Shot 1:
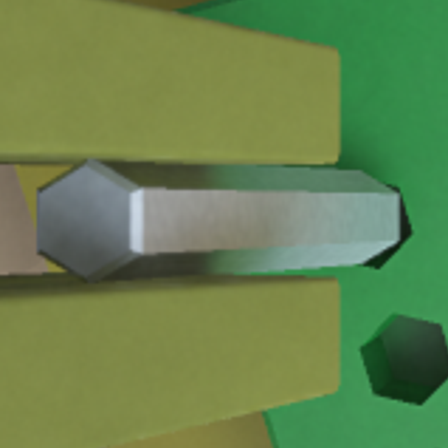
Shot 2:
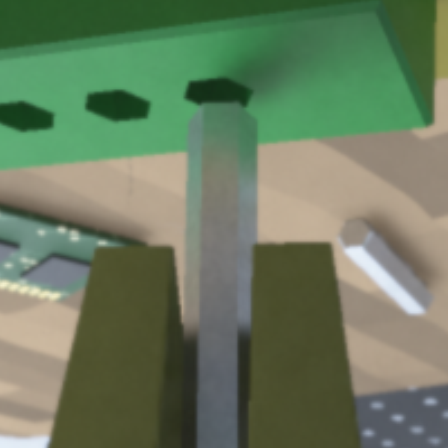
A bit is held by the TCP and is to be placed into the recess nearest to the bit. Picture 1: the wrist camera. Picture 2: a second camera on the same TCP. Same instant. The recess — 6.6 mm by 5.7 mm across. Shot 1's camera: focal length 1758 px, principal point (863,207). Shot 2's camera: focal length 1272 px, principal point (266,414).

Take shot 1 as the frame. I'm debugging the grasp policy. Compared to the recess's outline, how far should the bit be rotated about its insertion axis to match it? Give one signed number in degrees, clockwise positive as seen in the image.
-16.0°

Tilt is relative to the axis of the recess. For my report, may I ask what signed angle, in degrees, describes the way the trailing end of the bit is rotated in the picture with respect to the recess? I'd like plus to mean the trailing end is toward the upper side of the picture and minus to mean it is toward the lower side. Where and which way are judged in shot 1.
+3.3°

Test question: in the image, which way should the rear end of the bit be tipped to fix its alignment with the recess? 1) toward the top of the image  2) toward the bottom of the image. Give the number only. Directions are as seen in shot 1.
2

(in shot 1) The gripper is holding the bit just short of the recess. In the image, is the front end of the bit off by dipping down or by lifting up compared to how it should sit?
down

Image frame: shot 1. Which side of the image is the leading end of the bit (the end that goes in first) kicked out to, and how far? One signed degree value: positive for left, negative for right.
-10.4°

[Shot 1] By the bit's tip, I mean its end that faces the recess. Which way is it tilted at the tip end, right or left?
right
